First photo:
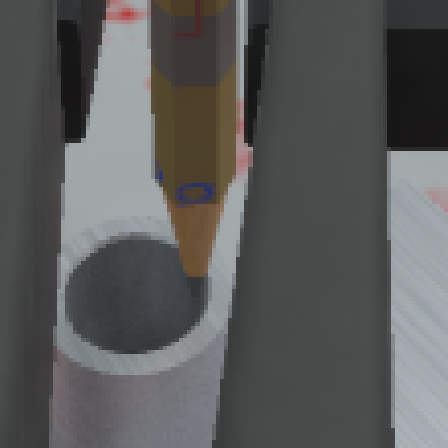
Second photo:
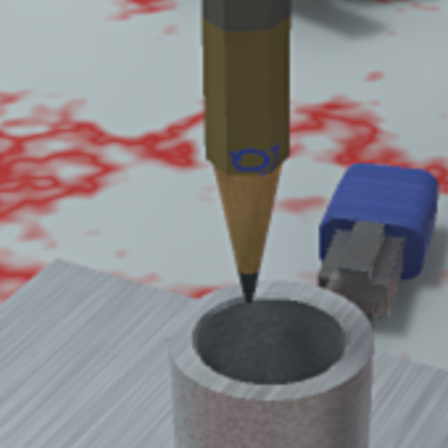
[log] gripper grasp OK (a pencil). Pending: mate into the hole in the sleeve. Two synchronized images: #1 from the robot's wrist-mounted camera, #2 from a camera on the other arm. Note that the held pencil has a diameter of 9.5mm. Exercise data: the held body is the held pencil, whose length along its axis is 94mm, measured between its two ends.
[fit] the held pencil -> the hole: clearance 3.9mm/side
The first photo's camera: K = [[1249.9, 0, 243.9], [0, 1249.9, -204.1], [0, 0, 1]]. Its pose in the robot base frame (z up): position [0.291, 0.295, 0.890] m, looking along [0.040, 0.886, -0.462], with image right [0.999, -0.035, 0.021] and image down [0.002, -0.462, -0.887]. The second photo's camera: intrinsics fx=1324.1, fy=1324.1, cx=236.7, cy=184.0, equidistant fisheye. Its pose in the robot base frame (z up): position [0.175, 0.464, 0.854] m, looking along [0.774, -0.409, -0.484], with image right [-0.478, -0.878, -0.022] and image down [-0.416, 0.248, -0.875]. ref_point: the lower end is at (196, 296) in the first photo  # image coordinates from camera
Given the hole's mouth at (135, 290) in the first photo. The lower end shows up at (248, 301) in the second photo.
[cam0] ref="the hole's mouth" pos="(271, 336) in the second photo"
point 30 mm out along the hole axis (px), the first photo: (130, 100)
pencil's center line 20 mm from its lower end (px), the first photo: (195, 174)
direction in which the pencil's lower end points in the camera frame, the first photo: [-0.01, 0.88, 0.47]
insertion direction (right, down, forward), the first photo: [-0.02, 0.89, 0.46]
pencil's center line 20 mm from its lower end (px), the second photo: (247, 153)
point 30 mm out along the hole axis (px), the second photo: (268, 100)
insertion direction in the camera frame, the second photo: [0.02, 0.88, 0.48]
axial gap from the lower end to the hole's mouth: 0.0002 m
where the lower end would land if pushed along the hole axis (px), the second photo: (248, 302)
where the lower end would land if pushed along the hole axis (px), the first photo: (196, 297)

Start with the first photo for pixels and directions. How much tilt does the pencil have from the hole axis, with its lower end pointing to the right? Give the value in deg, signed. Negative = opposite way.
1

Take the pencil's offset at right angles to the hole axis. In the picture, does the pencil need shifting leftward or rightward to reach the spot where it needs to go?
It needs shifting leftward.

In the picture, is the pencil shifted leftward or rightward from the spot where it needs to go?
It's shifted rightward.

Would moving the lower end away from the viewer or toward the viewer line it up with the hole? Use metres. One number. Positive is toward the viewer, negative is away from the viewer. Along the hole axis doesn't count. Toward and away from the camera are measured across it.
-0.0014

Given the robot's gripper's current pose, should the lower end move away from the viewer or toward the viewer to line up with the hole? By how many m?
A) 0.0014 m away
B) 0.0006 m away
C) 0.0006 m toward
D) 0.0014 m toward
A

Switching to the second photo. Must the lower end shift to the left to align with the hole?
no

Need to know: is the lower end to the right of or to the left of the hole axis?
left
